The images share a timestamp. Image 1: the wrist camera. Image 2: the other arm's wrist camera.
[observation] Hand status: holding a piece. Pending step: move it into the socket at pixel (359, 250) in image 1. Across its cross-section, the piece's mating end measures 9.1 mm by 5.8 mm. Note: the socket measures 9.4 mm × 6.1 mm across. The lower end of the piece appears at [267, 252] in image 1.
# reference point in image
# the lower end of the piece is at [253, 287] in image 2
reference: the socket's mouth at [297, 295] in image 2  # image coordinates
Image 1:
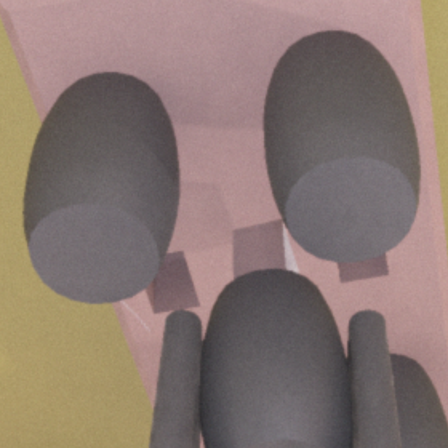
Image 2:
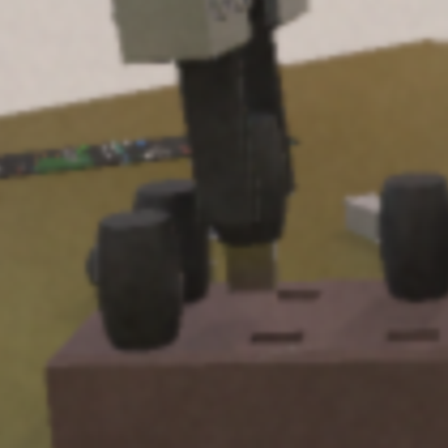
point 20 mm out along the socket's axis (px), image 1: [379, 371]
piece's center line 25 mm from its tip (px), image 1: [276, 419]
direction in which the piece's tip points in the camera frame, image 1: [-0.04, -0.63, 0.77]
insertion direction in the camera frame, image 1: [-0.04, -0.63, 0.77]
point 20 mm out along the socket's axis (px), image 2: [291, 197]
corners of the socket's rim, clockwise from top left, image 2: [276, 290], [323, 289], [319, 299], [271, 300]
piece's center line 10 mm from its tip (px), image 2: [250, 237]
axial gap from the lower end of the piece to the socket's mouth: 5.1 mm
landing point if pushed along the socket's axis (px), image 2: [255, 313]
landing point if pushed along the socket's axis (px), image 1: [265, 224]
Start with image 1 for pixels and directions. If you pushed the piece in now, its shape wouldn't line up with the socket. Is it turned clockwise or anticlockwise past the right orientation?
It's turned anticlockwise past it.
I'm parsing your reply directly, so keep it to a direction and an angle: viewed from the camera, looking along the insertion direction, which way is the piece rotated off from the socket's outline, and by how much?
counterclockwise 4°
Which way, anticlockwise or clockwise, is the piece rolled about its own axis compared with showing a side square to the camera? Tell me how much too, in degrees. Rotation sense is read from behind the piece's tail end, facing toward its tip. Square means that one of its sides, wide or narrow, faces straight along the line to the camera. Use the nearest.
anticlockwise, 12 degrees
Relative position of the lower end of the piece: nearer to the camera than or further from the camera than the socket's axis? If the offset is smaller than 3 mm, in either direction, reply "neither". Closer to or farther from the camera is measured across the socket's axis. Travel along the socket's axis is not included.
nearer
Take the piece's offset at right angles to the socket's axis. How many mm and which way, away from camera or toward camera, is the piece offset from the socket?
5.7 mm toward the camera.
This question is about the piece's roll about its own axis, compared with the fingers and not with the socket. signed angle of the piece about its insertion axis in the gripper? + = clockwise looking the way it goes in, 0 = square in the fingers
-14°
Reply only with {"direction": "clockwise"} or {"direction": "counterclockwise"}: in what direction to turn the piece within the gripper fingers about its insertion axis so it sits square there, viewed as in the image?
{"direction": "clockwise"}
